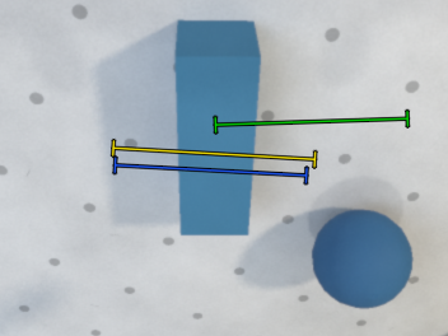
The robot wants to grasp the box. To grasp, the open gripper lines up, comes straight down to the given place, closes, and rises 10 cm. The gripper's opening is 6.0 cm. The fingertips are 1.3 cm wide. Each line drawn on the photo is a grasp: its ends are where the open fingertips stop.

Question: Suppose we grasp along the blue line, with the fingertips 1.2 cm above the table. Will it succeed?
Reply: Yes
